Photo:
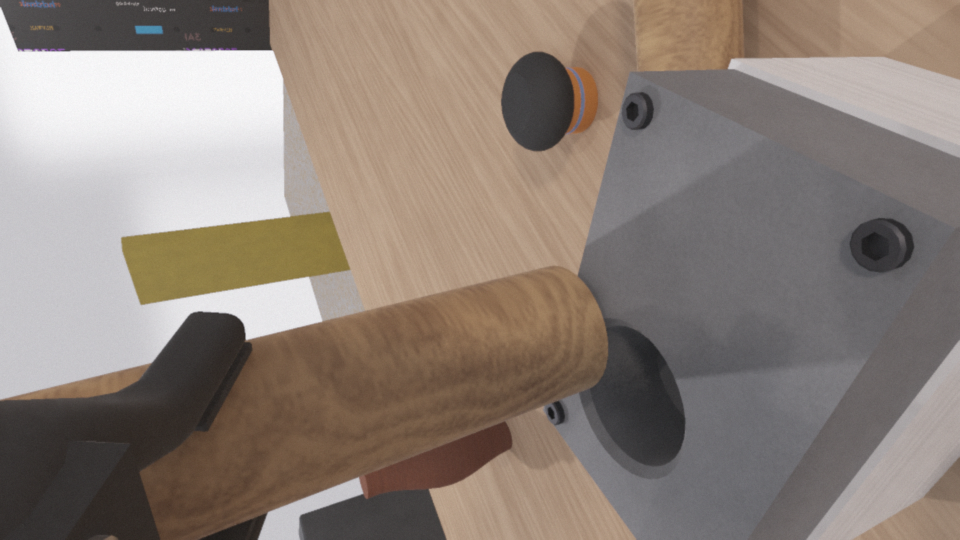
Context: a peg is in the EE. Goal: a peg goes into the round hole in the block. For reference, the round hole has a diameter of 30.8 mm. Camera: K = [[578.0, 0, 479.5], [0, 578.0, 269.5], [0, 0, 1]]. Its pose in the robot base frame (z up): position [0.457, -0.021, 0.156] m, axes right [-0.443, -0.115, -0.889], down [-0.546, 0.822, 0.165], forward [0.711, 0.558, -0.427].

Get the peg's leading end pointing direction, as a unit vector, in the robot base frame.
[0.07, 0.00, -1.00]
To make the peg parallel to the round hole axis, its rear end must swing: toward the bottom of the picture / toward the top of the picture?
Up
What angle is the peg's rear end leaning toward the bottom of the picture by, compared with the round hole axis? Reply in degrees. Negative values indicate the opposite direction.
+2.8
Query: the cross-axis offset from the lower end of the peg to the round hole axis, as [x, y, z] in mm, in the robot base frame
[-21.8, 2.5, 0.0]
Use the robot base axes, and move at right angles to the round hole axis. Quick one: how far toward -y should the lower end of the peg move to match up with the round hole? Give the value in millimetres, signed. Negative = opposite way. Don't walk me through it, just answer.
-2.5
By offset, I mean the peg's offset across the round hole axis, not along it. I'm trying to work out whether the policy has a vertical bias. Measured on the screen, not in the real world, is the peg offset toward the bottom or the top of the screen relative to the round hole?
Top
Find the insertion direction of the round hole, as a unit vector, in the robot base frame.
[0.00, 0.00, -1.00]
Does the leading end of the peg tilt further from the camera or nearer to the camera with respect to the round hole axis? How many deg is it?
Further, 2.6°
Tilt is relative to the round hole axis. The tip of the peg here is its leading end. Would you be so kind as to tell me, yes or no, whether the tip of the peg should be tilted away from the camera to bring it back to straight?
No
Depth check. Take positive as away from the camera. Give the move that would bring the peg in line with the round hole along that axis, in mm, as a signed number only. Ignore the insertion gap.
-11.8
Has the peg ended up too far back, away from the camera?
Yes
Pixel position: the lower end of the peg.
(563, 327)
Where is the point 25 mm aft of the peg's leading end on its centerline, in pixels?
(473, 356)
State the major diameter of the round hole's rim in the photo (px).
150 px
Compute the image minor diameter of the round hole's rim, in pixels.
84 px
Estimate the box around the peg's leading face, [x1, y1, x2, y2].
[527, 266, 607, 389]
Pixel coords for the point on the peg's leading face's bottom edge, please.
(585, 389)
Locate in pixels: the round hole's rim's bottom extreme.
(647, 469)
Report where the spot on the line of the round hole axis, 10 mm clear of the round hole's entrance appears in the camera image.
(586, 409)
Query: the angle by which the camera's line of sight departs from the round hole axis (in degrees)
54.5°
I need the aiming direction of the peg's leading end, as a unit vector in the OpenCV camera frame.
[0.86, -0.20, 0.48]
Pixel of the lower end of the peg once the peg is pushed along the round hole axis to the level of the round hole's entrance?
(570, 326)
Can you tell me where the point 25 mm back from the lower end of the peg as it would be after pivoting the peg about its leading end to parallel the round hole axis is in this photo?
(469, 351)
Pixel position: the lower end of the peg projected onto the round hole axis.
(617, 399)
